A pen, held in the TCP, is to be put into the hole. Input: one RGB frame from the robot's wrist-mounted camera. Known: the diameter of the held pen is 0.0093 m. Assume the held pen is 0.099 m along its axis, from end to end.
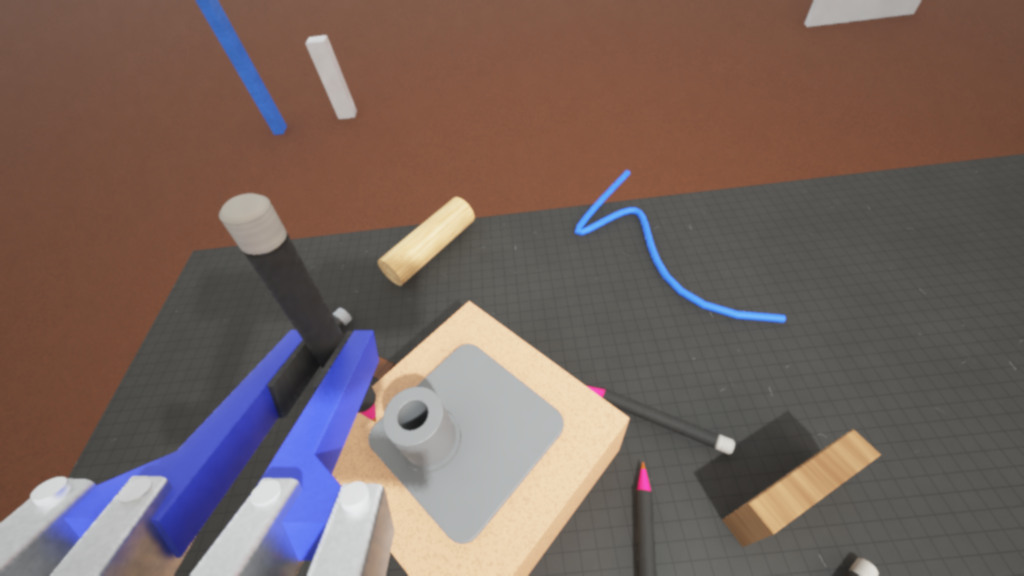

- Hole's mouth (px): (412, 414)
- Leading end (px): (375, 420)
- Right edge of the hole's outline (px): (428, 414)
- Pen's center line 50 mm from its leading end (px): (328, 344)
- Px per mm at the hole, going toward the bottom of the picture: 2.1
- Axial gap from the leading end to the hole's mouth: 3.80 cm
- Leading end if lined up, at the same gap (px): (386, 377)
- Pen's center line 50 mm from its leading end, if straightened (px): (313, 353)
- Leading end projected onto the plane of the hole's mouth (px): (404, 453)
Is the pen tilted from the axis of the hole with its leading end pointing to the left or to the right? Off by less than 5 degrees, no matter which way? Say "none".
none
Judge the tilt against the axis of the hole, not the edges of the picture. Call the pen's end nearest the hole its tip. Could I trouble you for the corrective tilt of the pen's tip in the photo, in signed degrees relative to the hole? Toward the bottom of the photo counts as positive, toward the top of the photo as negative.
-3°
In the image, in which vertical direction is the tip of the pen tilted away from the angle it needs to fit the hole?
Down
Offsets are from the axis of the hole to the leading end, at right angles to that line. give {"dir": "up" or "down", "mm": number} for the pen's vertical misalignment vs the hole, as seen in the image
{"dir": "down", "mm": 17.4}
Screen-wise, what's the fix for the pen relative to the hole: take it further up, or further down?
Take it further up on the screen.
